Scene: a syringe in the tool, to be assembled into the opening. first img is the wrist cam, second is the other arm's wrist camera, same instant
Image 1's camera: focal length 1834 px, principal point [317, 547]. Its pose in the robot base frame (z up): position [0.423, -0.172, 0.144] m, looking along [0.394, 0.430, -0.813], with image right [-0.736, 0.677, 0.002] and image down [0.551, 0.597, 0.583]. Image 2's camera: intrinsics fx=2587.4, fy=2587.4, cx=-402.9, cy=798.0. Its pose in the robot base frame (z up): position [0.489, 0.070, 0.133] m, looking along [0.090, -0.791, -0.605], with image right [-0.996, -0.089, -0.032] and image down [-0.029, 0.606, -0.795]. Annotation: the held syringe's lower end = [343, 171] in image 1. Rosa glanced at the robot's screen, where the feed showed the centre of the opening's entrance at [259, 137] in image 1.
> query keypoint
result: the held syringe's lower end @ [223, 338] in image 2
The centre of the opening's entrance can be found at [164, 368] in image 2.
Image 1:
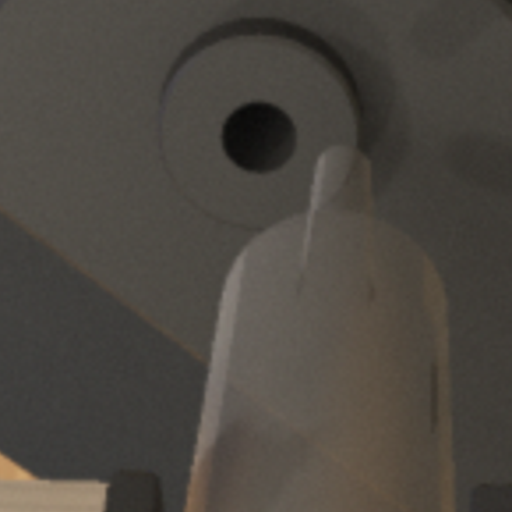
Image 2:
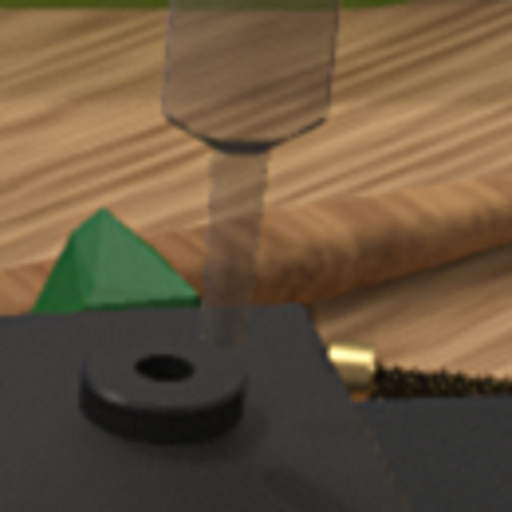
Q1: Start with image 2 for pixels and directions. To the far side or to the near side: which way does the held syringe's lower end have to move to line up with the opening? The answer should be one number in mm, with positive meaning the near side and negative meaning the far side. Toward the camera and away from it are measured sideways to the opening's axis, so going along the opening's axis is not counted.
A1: -3
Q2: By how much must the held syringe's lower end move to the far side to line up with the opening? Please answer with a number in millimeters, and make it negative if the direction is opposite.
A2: 3
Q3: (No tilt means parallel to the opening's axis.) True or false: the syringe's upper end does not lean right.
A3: true
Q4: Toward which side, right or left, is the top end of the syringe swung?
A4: left
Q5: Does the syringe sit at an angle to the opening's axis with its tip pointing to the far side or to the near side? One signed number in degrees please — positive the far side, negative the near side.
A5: -1
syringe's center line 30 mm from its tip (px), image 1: [328, 402]
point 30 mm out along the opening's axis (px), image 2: [202, 35]
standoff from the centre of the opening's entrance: 5 mm
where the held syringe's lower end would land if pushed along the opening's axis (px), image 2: [217, 391]
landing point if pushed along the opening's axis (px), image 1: [342, 140]
